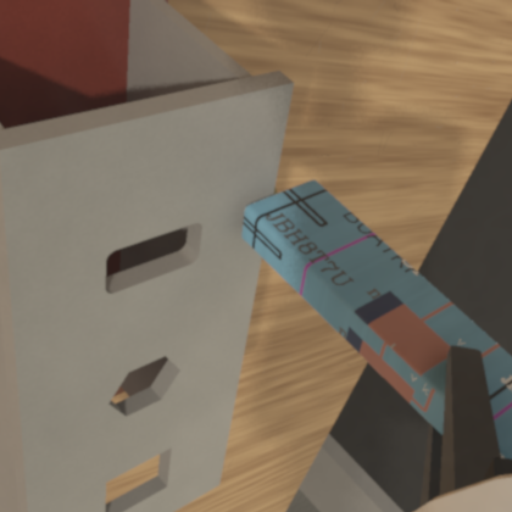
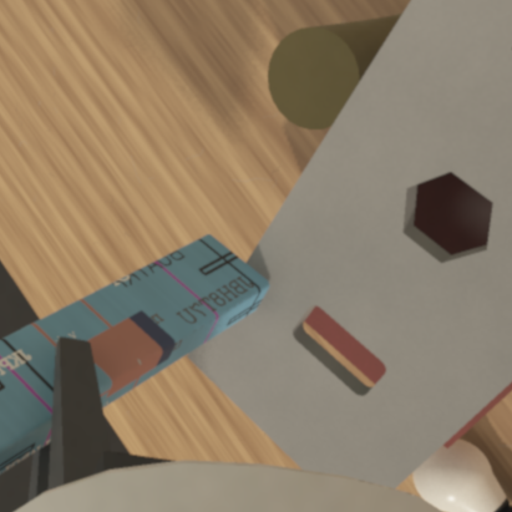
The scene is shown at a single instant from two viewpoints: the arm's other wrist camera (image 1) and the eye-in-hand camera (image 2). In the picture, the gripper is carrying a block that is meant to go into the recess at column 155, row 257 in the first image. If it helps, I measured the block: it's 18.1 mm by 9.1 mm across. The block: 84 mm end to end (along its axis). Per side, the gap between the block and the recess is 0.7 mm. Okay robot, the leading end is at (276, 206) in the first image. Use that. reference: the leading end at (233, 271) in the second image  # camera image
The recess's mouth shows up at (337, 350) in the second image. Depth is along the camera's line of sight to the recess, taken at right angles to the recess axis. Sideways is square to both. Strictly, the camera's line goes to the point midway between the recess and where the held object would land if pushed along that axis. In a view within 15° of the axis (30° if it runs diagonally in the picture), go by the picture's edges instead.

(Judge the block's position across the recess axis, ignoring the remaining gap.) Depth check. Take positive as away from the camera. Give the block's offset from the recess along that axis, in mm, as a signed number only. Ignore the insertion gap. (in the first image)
+15
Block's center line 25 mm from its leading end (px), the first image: (357, 281)
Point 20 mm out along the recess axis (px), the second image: (284, 392)
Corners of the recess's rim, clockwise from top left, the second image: (313, 301), (389, 368), (361, 399), (289, 334)
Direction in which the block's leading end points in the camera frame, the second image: [0.70, -0.34, 0.63]
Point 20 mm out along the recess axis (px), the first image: (219, 326)
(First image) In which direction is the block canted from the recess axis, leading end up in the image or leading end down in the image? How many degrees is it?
0 degrees
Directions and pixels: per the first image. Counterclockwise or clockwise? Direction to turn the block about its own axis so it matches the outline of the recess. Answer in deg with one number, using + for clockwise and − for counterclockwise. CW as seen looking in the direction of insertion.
3
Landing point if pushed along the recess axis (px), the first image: (276, 205)
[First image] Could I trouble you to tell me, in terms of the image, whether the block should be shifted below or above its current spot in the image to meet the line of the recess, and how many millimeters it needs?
Below, 23 mm
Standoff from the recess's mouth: 0 mm
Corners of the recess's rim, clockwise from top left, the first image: (106, 253), (203, 220), (198, 261), (105, 296)
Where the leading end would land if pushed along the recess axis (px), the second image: (233, 270)
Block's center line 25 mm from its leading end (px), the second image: (161, 312)
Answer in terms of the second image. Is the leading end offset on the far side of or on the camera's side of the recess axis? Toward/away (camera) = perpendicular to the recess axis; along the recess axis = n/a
Far side
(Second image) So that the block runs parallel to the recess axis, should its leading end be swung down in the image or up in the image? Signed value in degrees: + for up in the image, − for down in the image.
0
